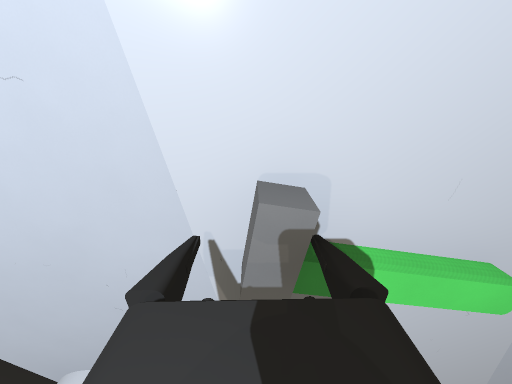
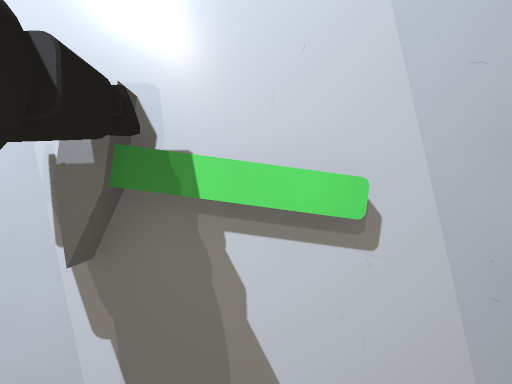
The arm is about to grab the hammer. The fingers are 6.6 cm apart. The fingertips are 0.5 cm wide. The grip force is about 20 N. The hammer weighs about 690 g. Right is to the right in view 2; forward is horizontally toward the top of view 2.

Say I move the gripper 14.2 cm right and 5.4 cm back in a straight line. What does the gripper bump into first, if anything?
The hammer
